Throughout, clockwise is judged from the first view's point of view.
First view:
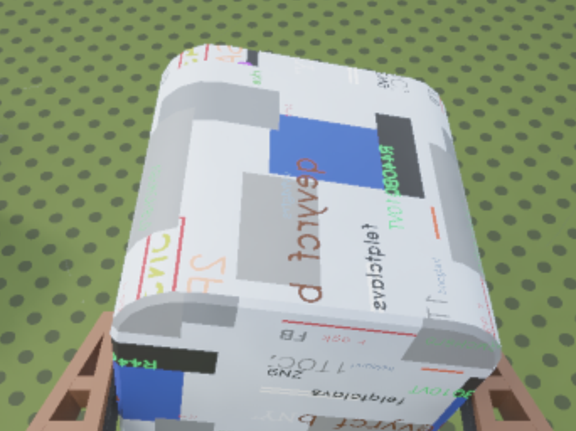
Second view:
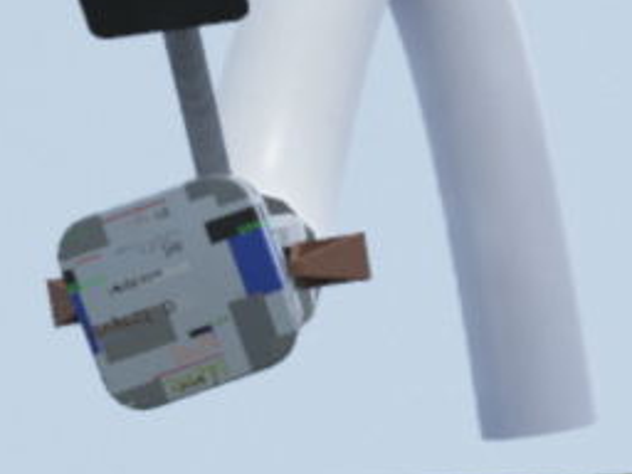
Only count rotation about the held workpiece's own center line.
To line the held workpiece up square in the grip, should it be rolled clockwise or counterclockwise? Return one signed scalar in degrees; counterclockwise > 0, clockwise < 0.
11
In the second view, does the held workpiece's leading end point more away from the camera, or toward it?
Toward
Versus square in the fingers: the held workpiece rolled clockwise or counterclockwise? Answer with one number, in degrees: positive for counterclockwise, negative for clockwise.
-11
